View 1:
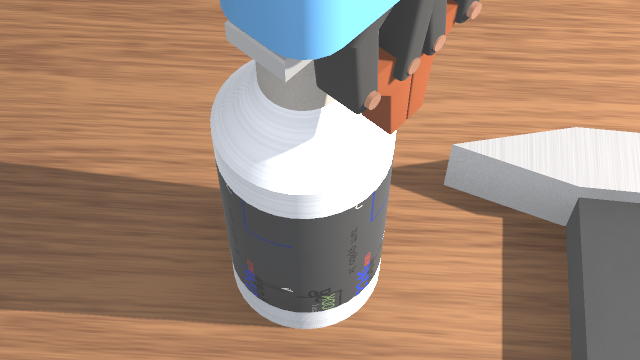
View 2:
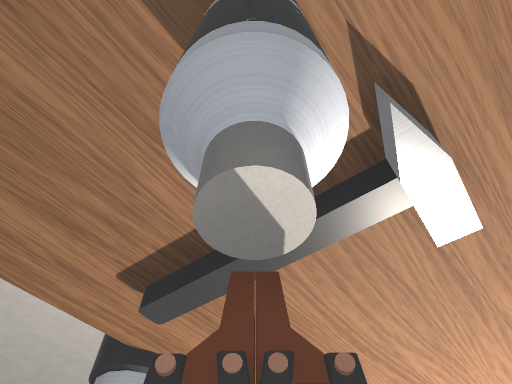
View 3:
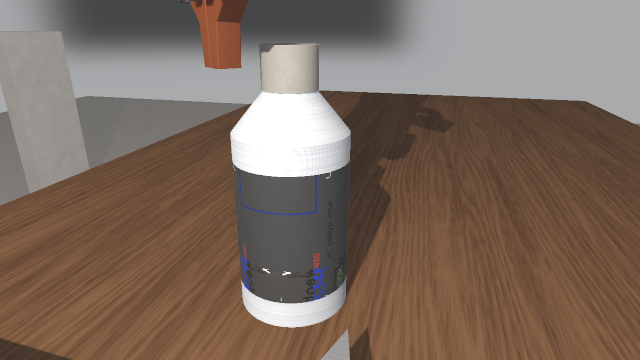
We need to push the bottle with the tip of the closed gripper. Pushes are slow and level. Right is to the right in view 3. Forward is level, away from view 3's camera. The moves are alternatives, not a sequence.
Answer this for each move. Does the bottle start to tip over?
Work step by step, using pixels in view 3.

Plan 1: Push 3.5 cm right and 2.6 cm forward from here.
Center of mass: (292, 202)
Path: (222, 67) to (306, 62)
The push is 12.9 cm up, and the edge of the base is 3.0 cm past the center of mass.
Tipping takes table friction over about 0.2, and most tables have more.
Answer: Yes.

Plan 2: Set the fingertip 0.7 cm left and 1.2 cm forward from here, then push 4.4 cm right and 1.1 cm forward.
Center of mass: (292, 202)
Path: (213, 64) to (309, 63)
The push is 13.0 cm up, and the edge of the base is 3.0 cm past the center of mass.
Tipping takes table friction over about 0.2, and most tables have more.
Answer: Yes.
